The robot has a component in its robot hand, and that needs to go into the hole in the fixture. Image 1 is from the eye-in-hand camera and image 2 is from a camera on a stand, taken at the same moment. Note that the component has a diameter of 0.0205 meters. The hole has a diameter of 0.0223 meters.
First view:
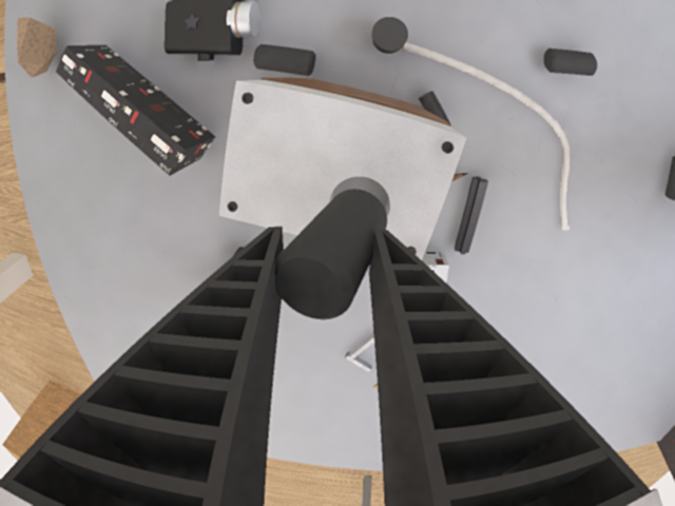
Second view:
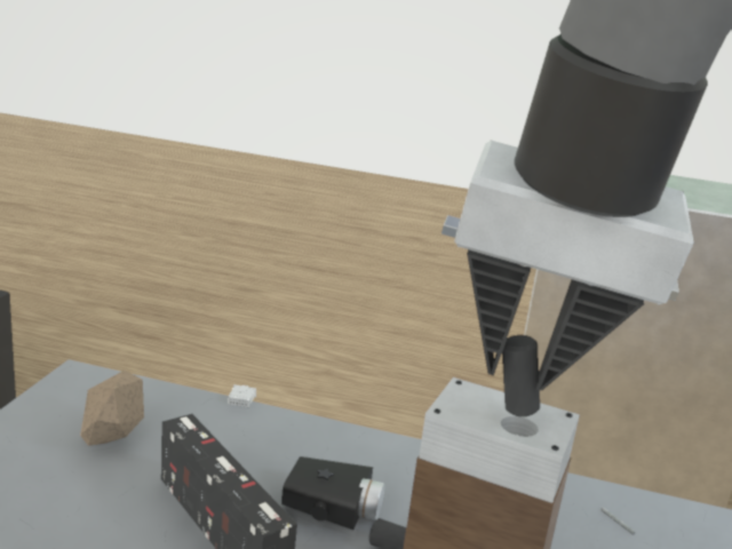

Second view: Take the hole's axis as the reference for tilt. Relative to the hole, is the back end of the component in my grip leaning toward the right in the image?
No
